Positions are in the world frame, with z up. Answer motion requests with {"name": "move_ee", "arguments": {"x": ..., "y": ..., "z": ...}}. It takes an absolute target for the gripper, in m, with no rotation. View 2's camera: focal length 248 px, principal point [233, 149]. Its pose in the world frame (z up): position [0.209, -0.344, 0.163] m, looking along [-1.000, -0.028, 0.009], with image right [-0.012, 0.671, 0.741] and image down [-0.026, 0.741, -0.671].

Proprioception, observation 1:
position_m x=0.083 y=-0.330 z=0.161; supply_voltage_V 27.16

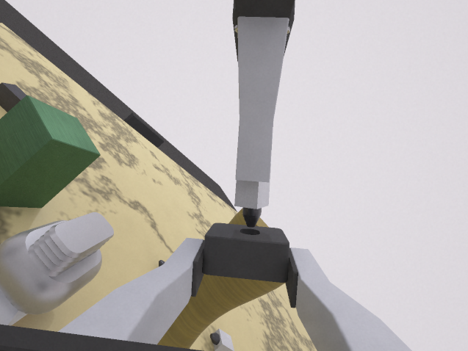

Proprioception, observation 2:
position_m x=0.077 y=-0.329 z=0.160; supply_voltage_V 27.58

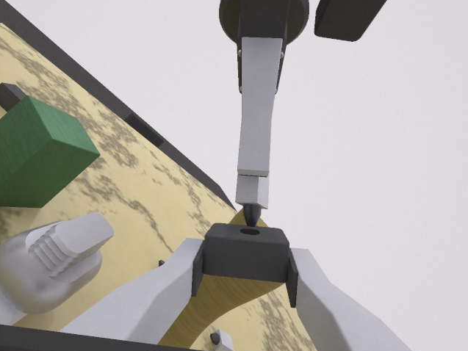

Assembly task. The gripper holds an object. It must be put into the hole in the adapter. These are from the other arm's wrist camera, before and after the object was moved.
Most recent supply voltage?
27.58 V

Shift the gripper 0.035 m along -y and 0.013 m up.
{"name": "move_ee", "arguments": {"x": 0.077, "y": -0.364, "z": 0.173}}
